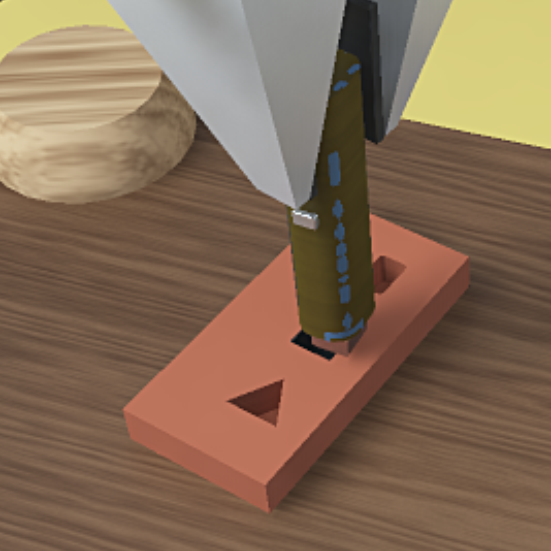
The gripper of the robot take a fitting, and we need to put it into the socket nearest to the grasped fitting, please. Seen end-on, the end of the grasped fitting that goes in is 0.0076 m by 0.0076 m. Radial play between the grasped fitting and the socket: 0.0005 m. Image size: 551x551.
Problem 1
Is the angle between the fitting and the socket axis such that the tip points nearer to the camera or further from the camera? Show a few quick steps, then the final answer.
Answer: If it were straight, the fitting would be seen about 43° from end-on
It's seen about 45° from end-on
Its back end leans 45 - 43 = 2° further from the camera, so its tip points nearer to the camera
Answer: nearer
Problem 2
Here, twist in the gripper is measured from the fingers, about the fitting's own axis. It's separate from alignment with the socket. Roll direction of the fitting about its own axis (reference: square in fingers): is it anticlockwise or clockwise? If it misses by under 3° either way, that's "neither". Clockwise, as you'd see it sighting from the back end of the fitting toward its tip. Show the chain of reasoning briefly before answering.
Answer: Across its tip, its midline runs from (325, 336) to (354, 346)
Square in the fingers, that would run from (327, 334) to (352, 348)
So it's rolled about 12° anticlockwise
Answer: anticlockwise
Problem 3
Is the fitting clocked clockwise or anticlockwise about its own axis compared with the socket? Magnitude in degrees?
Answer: anticlockwise, 8°
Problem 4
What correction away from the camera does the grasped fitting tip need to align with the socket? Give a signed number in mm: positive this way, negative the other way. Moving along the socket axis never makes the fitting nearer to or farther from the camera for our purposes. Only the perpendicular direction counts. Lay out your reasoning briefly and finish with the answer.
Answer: Tip at (340, 341), socket at (324, 335)
Gap along the axis ≈ 1.1 mm
Pushed straight in, it lands at (340, 345)
Its miss has a component of 11.2 px nearer to the camera
Scale that way ≈ 3.95 px/mm
Offset = 11.2 / 3.95 = 2.8 mm
Answer: 2.8
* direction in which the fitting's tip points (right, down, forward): [0.01, 0.68, 0.73]
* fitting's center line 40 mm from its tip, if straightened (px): (325, 176)
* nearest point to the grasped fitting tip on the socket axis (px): (323, 331)
